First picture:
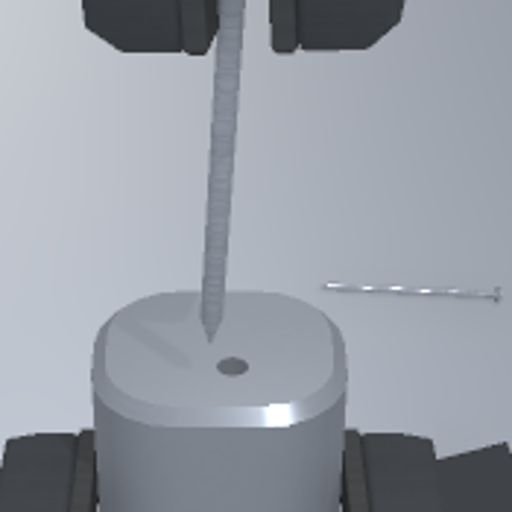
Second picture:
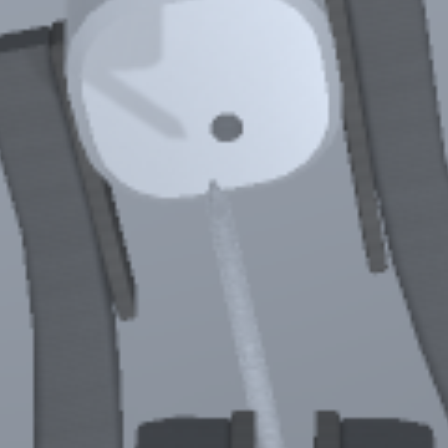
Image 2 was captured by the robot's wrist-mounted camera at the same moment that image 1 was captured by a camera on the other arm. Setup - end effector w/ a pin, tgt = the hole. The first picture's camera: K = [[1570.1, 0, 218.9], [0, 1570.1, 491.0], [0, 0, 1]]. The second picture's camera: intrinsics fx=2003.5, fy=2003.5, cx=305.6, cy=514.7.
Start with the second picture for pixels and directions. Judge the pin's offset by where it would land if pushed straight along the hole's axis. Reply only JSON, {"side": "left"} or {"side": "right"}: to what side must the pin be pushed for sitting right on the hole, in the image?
{"side": "right"}
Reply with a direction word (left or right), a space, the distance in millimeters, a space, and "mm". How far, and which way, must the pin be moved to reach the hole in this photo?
right 2 mm
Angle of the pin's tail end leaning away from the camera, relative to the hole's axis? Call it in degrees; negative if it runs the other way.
+6
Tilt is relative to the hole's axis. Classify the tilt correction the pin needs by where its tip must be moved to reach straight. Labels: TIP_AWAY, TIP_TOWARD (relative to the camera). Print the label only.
TIP_AWAY
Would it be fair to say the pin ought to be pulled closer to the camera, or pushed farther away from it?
pulled
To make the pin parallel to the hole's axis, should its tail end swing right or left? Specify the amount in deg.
4° left
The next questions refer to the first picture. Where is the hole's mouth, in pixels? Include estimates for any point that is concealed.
[232, 366]
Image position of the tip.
[210, 342]
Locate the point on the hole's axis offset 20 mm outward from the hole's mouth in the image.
[234, 160]
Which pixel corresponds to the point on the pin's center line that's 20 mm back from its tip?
[222, 142]
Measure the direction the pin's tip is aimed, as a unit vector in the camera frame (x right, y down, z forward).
[-0.05, 0.69, 0.73]
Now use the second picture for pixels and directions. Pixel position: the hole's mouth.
[227, 128]
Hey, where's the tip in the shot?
[212, 180]
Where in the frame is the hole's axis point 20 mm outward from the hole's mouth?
[243, 254]
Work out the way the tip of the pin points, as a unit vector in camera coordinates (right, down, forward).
[-0.16, -0.71, 0.69]
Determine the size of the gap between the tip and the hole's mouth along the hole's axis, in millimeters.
4
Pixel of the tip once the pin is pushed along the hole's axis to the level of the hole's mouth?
[209, 155]
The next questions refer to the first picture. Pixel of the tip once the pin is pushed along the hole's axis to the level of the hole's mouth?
[210, 382]
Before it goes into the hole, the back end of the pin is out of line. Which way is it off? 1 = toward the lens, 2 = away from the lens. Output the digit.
1
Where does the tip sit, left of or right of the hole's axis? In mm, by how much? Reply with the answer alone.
2 mm left
